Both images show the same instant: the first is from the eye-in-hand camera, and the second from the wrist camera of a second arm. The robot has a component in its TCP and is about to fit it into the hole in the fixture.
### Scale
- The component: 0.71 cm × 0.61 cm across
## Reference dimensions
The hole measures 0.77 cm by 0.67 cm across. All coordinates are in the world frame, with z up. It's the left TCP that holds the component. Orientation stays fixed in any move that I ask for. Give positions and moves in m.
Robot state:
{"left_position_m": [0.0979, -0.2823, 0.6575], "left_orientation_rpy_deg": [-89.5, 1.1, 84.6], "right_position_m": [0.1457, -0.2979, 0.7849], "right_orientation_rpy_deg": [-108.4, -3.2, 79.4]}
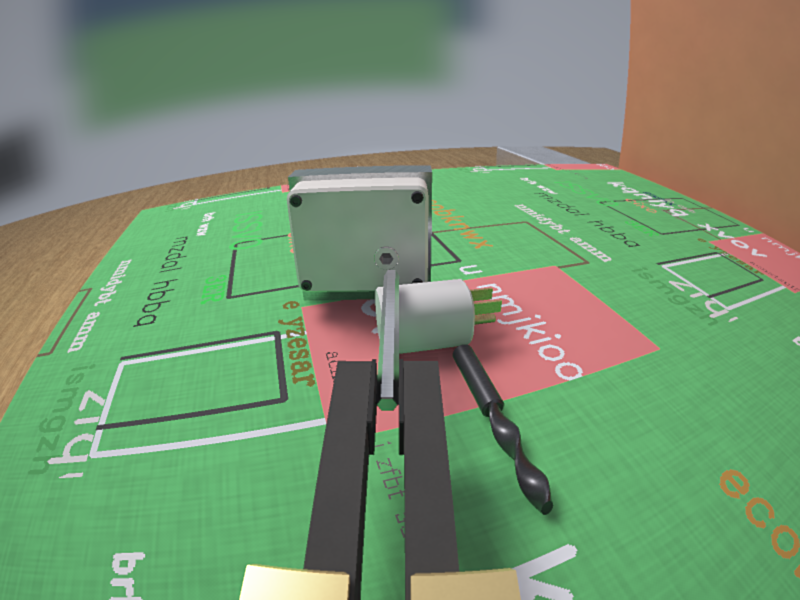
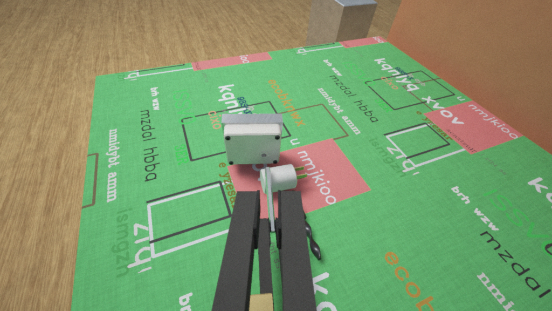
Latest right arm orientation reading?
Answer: [-108.4, -3.2, 79.4]
